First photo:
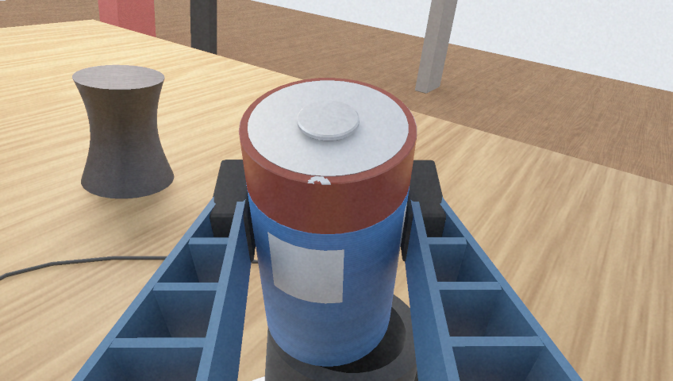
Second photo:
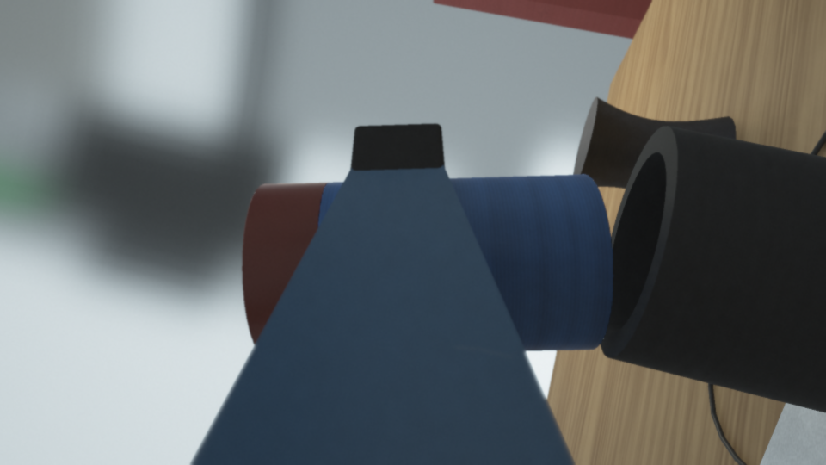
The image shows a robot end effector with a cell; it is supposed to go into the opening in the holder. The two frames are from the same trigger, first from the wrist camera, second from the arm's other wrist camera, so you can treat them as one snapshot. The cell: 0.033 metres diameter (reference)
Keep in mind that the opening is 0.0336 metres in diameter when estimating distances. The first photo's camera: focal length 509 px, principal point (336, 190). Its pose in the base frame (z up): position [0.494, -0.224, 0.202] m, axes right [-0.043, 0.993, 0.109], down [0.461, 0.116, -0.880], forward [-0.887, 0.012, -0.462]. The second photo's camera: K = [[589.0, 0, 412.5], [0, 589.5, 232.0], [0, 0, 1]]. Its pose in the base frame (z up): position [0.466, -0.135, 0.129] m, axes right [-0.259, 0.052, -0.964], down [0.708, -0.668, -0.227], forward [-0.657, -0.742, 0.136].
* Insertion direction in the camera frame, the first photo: [-0.11, 0.88, 0.46]
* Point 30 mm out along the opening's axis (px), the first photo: (360, 234)
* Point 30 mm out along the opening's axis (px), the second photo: (472, 206)
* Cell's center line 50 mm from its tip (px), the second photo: (324, 268)
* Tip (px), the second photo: (586, 261)

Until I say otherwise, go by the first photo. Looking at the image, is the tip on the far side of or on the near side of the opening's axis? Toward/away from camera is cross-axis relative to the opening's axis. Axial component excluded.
Near side

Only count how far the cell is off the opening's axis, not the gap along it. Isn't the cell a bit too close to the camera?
Yes
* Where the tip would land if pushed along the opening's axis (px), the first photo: (325, 328)
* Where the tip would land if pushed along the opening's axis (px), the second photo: (622, 269)

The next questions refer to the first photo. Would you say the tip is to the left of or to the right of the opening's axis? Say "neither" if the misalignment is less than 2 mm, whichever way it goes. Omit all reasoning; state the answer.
Left

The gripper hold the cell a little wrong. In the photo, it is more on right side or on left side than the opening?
Left side

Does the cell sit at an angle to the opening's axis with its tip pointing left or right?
Right
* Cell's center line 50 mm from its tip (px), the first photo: (328, 167)
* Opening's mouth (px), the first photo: (345, 325)
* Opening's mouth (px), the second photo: (632, 242)
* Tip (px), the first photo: (328, 309)

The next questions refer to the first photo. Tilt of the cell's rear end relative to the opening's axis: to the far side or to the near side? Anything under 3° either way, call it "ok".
Near side

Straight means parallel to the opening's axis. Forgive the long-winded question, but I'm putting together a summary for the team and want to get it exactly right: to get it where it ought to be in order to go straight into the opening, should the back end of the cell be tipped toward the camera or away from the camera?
Away
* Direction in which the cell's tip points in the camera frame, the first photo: [-0.01, 0.73, 0.69]
